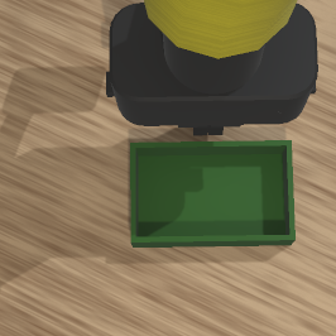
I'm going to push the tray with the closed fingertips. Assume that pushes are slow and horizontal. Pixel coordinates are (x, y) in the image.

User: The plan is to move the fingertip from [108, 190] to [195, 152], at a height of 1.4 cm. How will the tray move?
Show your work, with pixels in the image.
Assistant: In the image, it goes mostly right.
The center of mass is at [211, 195].
The push's line passes above the center of mass.
Pushing right, above the center of mass, turns it clockwise.
Answer: It slides, and turns clockwise by about 25° (seen from above).
